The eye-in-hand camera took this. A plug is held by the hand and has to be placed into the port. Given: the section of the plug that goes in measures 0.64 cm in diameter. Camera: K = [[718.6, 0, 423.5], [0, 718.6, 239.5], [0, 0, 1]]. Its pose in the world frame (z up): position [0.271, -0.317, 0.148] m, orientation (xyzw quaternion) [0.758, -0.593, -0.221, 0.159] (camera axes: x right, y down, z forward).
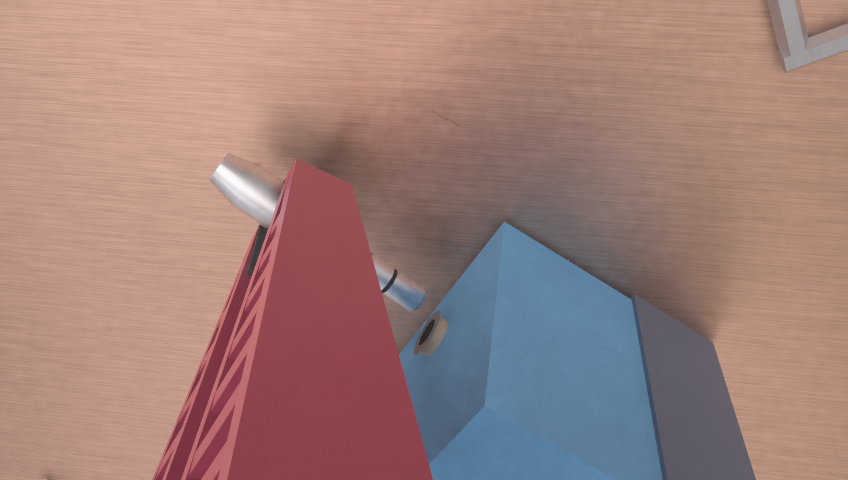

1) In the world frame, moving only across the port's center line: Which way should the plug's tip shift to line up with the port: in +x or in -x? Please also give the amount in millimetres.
1 mm -x
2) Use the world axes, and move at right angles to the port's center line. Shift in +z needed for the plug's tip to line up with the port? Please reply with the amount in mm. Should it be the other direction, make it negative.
8
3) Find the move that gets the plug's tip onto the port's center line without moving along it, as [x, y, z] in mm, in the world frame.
[-0.7, 0.2, 7.8]
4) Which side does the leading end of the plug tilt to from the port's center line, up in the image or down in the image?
down
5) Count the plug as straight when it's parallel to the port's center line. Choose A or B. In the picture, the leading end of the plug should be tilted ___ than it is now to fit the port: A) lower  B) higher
B
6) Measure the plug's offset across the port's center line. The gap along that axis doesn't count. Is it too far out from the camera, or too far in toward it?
Too far out from the camera, 6 mm.
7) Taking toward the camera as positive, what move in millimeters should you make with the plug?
6 mm
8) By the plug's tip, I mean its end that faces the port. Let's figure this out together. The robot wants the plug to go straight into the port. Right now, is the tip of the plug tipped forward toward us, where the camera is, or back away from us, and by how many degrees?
Back away from us, 8.6 degrees.
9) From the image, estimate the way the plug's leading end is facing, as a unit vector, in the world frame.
[-0.46, -0.89, -0.09]
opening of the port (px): [427, 332]
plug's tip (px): [419, 302]
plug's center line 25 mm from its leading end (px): [333, 243]
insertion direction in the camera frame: [0.85, 0.51, 0.15]
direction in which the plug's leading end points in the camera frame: [0.78, 0.55, 0.29]
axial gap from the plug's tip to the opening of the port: 4 mm
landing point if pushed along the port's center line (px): [433, 310]
